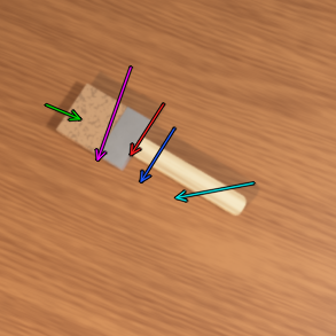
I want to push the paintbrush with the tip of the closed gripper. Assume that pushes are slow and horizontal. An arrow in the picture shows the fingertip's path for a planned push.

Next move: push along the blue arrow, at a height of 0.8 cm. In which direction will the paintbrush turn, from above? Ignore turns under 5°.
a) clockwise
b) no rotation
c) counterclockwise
a
